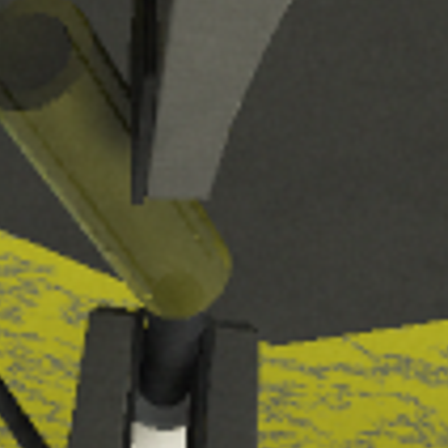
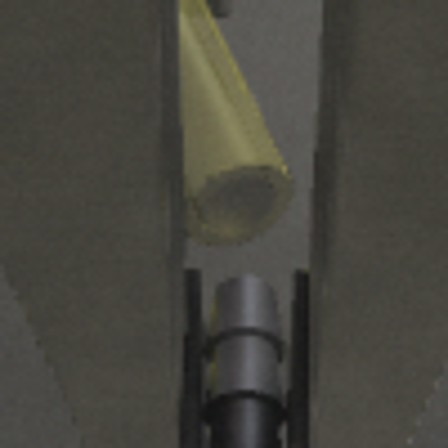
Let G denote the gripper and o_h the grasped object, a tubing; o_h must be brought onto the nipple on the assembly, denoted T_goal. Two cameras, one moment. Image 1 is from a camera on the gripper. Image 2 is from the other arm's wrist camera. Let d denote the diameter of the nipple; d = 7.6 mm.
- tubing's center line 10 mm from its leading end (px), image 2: (206, 137)
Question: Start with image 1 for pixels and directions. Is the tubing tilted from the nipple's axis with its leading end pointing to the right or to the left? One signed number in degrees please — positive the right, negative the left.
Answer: +19
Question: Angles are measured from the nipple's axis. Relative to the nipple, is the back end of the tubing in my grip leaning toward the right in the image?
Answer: No
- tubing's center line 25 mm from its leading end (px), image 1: (115, 176)
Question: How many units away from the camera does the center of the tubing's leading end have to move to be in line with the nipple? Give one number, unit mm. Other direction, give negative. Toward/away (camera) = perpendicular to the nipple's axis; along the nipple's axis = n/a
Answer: +1.5
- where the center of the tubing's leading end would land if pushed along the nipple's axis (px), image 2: (238, 286)
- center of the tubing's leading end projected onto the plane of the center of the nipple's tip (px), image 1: (173, 305)
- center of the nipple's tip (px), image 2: (244, 295)
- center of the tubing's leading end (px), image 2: (238, 206)
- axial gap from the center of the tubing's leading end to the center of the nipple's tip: 10.6 mm
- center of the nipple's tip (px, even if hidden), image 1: (179, 294)
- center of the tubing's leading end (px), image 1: (180, 269)
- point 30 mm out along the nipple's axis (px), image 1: (200, 184)
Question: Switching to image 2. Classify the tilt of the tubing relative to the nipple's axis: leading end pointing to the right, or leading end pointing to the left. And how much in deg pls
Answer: 19 degrees right
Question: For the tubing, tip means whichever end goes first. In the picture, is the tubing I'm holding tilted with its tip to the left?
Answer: No
